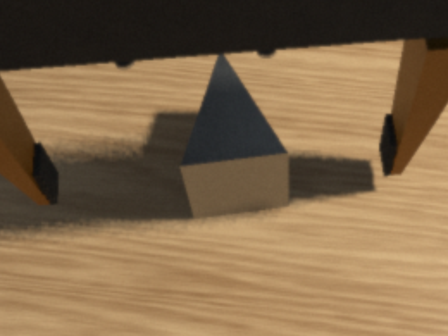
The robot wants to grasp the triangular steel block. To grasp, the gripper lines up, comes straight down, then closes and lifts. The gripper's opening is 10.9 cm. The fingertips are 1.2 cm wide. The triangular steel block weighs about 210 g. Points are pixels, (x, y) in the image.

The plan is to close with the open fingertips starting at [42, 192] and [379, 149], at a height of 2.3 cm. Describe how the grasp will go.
It's held firmly, and lifts cleanly.
